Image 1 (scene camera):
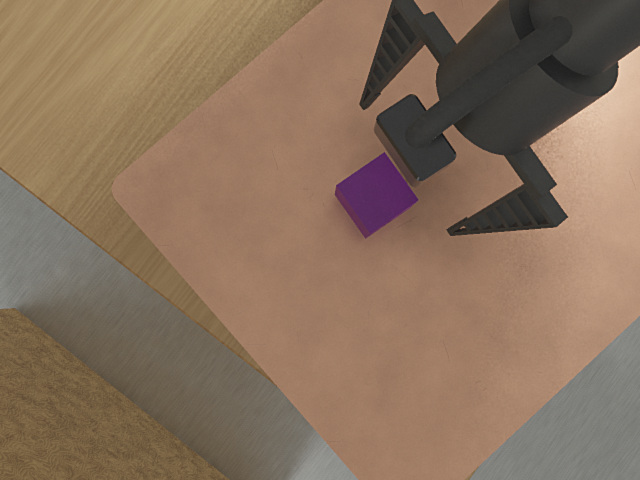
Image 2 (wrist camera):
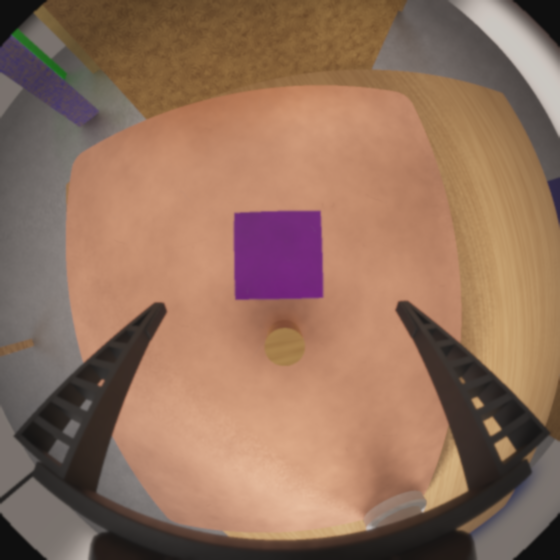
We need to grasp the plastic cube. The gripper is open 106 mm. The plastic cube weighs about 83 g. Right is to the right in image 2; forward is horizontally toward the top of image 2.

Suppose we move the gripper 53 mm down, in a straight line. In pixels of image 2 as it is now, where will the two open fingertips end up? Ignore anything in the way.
(203, 296) and (358, 294)

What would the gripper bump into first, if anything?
Nothing

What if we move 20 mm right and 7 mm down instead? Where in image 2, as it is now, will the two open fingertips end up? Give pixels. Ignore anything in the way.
(211, 306) and (421, 302)

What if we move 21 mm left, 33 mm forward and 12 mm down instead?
(143, 241) and (346, 235)
